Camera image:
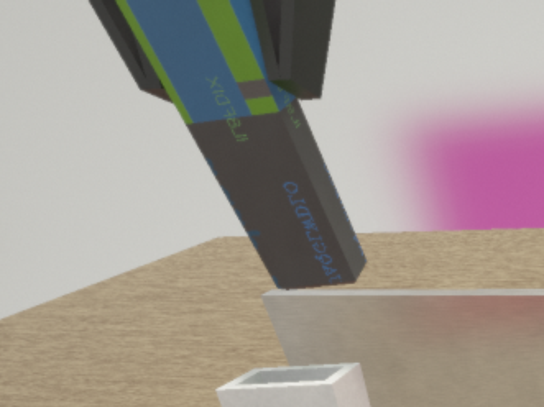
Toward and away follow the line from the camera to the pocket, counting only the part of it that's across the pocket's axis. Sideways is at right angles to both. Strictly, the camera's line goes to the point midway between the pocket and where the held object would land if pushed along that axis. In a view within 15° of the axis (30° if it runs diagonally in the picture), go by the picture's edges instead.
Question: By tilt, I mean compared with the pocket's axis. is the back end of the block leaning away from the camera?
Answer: no
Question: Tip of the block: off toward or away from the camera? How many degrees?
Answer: Away, 17°
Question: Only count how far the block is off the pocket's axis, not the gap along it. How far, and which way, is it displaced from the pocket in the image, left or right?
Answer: 10.3 mm right
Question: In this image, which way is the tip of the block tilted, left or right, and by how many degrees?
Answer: Right, 12 degrees
